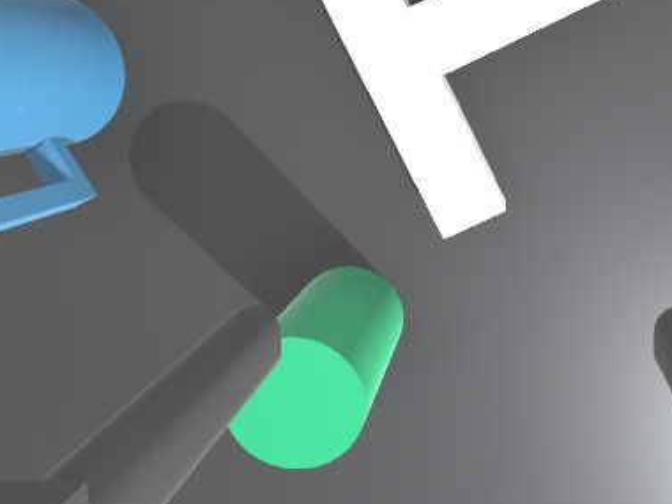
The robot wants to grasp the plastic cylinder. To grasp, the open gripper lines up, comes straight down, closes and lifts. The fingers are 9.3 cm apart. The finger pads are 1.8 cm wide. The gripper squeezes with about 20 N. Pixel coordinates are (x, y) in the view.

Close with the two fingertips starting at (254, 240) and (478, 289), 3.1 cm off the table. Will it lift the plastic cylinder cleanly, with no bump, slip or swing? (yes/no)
no
